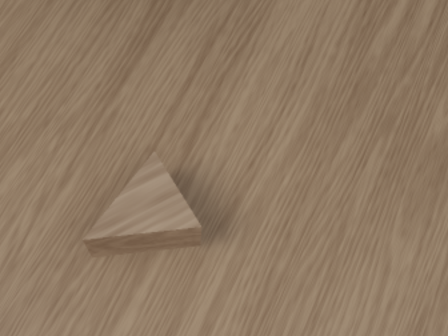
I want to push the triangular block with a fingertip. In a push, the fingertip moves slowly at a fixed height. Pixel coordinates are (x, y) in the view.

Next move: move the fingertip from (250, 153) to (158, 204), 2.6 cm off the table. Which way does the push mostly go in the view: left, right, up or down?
left

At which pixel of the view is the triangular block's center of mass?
(148, 215)

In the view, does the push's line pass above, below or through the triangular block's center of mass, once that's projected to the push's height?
Through it

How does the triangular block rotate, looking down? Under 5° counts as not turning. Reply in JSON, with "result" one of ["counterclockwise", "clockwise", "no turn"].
{"result": "no turn"}
